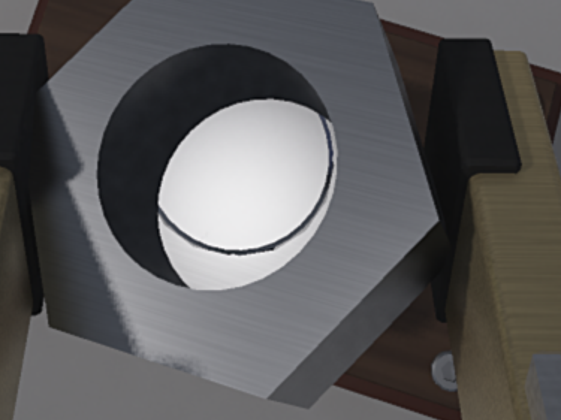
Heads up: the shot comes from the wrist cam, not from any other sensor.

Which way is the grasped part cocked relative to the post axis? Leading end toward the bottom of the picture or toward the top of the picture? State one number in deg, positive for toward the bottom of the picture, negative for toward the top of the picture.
11
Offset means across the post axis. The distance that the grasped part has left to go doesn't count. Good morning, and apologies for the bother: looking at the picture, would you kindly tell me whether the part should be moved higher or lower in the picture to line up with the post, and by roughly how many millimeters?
Higher, by 5.7 mm
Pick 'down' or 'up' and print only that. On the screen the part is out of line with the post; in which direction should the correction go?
up
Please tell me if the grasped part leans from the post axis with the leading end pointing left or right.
Right
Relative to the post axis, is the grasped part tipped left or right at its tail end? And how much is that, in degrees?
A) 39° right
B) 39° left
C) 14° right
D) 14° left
D
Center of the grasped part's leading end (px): (260,203)
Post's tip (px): (236,155)
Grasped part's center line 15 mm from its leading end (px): (227,174)
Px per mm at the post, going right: 8.4
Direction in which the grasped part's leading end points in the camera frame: [0.26, 0.39, 0.88]
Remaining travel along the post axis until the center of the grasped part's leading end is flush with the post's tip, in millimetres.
Can't tell exactly when looking along the axis: roughly 2 to 18 mm. A look from the side would settle it.
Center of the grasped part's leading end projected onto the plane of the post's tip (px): (260,204)
